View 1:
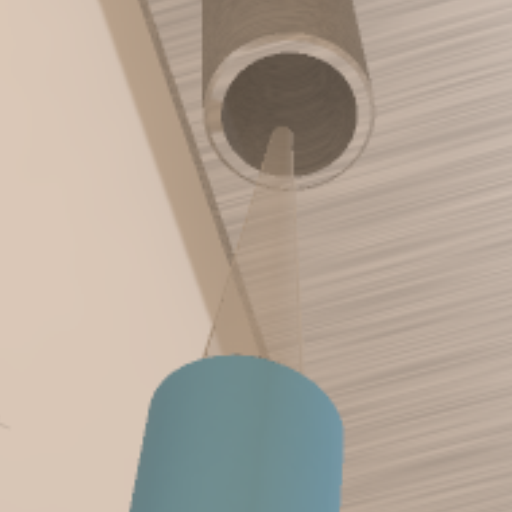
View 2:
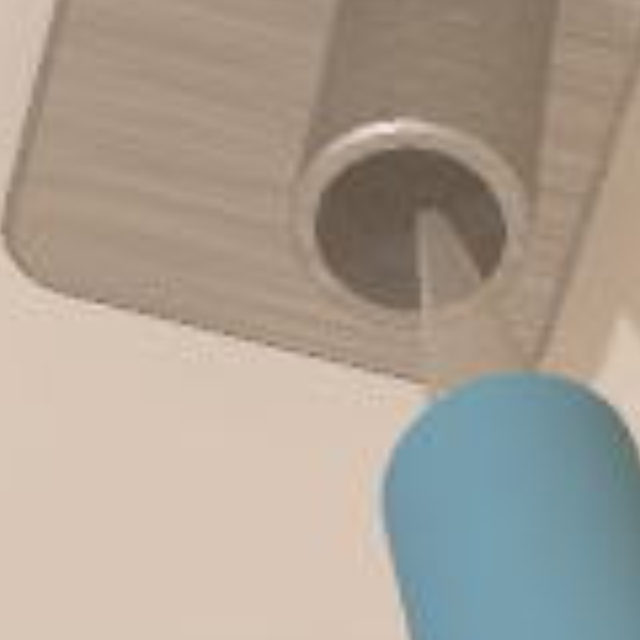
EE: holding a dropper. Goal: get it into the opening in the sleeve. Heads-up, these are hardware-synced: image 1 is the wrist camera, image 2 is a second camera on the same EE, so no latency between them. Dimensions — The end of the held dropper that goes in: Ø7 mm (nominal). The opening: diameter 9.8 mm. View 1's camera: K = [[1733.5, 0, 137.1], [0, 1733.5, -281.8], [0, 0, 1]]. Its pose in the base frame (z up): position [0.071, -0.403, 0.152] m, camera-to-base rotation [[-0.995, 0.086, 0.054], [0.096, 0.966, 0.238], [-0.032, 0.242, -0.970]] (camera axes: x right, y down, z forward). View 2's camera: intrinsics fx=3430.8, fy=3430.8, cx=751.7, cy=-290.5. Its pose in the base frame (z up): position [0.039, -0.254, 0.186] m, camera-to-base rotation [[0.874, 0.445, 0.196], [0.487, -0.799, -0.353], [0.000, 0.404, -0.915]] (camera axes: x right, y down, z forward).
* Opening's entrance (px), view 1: [289, 115]
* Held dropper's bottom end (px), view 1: [282, 133]
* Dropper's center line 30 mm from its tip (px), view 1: [239, 477]
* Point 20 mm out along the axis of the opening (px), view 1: [306, 268]
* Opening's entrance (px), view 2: [410, 230]
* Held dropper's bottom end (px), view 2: [431, 220]
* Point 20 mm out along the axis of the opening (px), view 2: [370, 469]
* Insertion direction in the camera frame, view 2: [0.00, -0.40, 0.91]
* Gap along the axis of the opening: 0.0 cm
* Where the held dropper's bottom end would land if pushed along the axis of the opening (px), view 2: [431, 217]
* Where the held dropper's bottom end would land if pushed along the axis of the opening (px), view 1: [282, 131]

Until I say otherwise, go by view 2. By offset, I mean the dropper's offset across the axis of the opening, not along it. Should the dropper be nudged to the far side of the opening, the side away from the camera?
Yes

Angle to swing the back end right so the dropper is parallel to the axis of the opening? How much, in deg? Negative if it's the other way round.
-11

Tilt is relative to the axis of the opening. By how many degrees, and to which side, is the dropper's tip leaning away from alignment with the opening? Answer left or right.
11 degrees, left

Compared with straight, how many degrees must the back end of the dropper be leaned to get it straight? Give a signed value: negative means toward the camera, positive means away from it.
+8°

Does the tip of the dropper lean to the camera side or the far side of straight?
It leans to the far side, by 8°.

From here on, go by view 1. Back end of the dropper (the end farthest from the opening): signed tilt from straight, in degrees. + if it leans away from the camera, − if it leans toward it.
11°

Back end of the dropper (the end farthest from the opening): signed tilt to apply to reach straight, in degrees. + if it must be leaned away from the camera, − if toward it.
-11°

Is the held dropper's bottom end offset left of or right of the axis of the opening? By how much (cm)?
Left, 0.1 cm

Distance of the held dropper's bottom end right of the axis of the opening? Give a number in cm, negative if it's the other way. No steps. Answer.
-0.1
